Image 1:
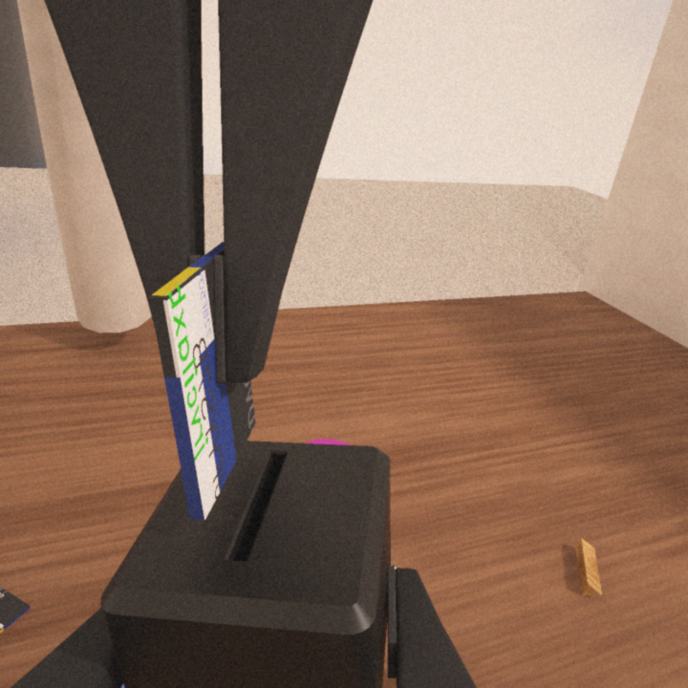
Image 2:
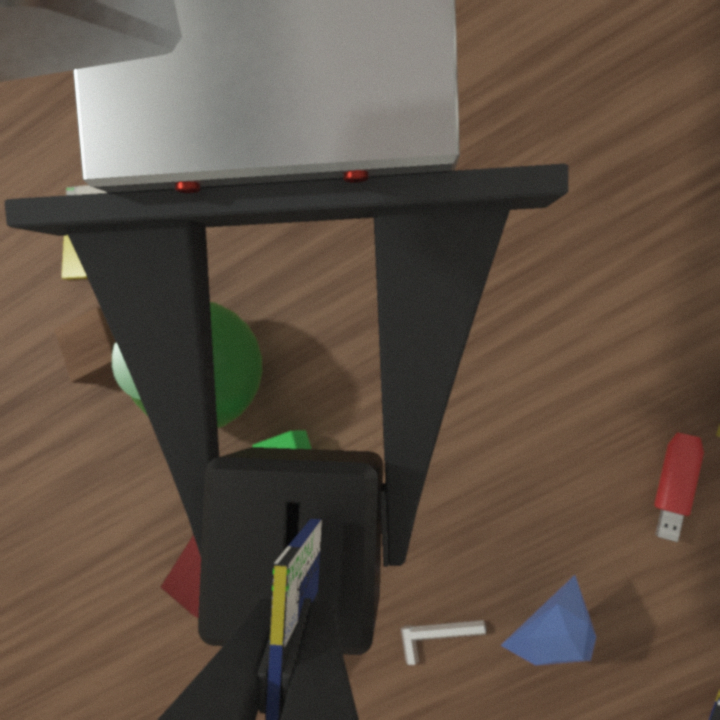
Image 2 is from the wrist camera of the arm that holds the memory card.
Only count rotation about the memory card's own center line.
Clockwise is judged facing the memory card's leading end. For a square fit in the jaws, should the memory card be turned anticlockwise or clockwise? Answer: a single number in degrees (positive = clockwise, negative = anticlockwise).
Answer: 1

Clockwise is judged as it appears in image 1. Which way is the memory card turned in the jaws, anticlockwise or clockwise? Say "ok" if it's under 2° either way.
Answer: ok

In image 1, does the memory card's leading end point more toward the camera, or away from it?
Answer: Away

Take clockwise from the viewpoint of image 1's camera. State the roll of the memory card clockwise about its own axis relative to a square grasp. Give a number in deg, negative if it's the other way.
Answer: 1

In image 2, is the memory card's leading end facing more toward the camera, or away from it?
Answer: Away
